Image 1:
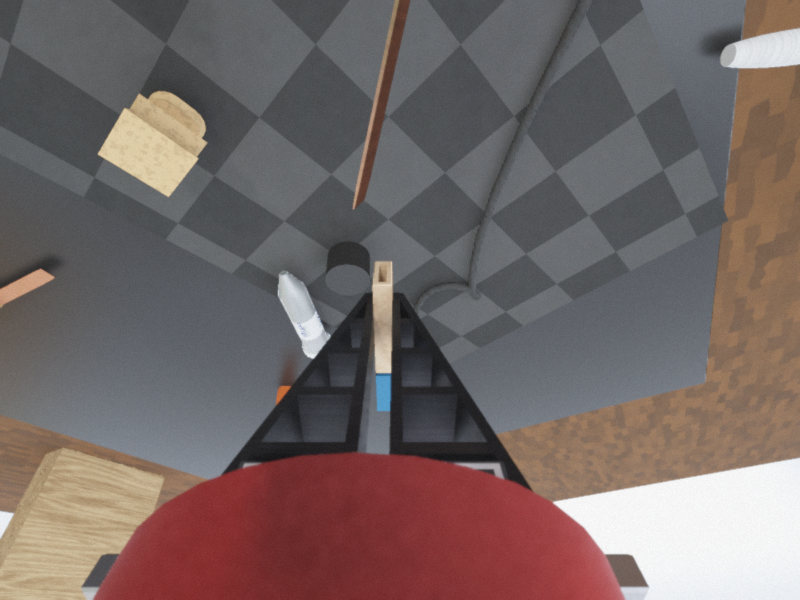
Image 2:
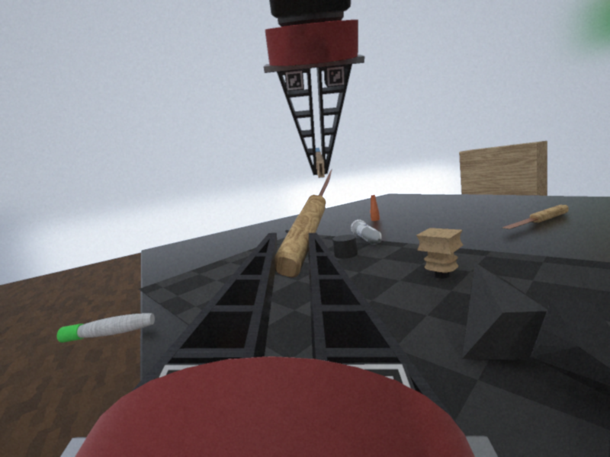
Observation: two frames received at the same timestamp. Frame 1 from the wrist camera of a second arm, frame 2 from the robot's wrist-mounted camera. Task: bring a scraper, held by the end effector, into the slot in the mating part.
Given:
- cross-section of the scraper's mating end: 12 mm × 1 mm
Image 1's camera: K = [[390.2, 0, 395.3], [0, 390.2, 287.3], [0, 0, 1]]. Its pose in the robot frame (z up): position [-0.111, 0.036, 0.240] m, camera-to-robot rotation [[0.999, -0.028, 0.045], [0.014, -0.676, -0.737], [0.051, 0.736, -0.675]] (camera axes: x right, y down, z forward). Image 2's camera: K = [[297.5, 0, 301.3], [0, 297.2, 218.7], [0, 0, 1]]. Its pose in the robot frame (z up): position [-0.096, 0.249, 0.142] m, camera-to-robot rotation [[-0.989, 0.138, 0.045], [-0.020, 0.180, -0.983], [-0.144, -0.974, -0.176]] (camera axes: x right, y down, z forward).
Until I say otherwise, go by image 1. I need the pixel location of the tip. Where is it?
(358, 204)
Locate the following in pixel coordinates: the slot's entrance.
(382, 272)
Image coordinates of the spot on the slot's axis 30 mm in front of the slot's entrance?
(381, 196)
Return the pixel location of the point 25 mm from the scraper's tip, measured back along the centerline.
(375, 128)
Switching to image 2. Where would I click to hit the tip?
(330, 174)
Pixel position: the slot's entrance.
(321, 169)
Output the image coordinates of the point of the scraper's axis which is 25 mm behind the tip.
(326, 182)
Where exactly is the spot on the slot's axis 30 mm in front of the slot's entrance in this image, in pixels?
(323, 178)
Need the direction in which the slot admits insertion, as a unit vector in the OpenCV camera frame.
[-0.02, -0.43, 0.90]
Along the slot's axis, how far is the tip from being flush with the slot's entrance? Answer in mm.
28 mm
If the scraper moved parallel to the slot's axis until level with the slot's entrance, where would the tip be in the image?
(328, 166)
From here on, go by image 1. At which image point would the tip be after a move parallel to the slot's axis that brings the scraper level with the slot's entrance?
(362, 276)
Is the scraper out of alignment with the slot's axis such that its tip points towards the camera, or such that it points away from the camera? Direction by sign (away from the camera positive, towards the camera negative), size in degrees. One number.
1
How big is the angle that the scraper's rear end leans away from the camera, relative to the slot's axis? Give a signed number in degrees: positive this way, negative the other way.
-1
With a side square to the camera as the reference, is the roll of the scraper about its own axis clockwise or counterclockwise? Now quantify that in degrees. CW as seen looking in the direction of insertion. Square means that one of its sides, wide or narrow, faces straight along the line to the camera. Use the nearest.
14° clockwise
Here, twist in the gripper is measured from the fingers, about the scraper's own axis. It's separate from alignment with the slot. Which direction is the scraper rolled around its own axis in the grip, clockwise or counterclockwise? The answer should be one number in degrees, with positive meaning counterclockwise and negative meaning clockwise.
-9
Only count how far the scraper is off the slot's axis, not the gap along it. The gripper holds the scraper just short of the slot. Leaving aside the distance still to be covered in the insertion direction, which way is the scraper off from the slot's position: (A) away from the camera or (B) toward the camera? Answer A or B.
B
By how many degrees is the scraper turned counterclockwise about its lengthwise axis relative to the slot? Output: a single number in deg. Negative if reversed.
-14
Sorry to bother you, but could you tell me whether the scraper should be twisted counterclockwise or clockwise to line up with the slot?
Counterclockwise
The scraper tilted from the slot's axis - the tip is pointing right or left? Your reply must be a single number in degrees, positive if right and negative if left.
-14
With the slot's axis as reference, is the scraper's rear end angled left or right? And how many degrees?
14° right
